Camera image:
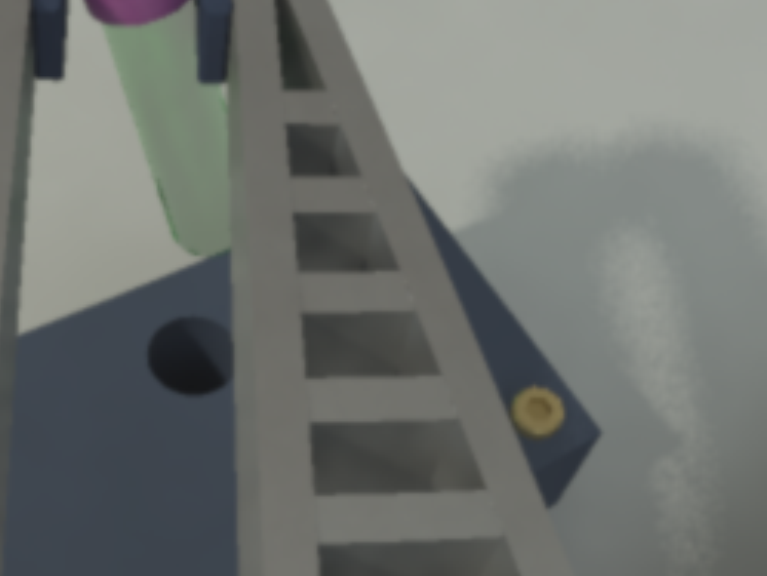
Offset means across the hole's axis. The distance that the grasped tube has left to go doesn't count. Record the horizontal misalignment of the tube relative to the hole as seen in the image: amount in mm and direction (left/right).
0.9 mm right

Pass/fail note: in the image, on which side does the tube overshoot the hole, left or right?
Right

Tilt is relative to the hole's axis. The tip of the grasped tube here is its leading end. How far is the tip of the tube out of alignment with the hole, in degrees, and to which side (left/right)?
16 degrees, right

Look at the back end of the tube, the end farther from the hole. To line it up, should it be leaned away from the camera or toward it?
Toward it

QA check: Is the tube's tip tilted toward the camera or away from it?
The tip is tilted 8° toward the camera.

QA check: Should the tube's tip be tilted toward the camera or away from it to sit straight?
The tip should be tilted 8° away from the camera.
